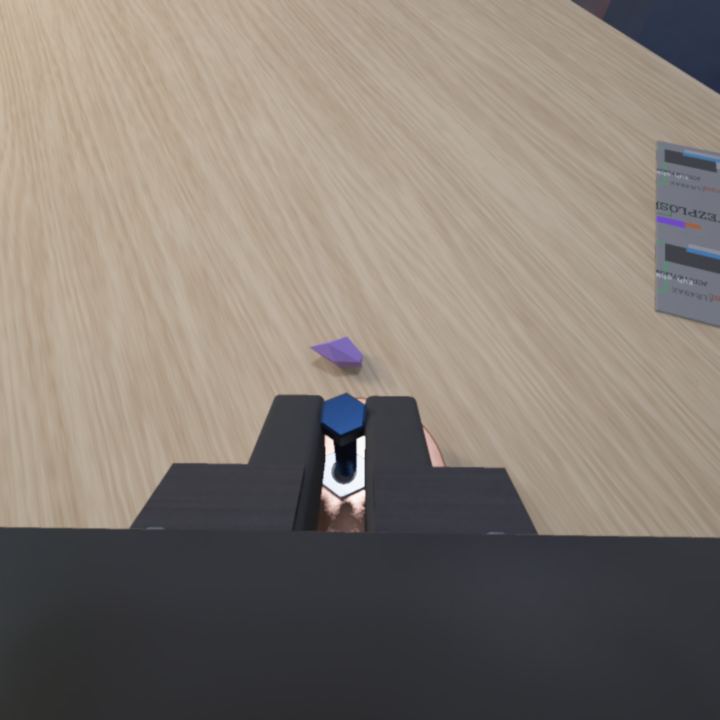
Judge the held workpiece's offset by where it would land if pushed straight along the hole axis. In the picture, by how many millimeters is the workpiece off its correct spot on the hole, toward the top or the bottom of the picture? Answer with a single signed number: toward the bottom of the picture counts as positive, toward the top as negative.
+4.4 mm
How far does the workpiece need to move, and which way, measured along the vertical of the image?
4.4 mm toward the top
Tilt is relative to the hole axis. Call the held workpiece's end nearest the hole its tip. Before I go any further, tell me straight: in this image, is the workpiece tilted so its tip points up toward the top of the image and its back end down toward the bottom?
No
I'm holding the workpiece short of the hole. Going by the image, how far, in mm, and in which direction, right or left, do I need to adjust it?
1.4 mm, left
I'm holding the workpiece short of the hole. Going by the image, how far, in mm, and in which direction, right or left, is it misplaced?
1.4 mm, right
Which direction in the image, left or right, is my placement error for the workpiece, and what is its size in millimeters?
Right, 1.4 mm
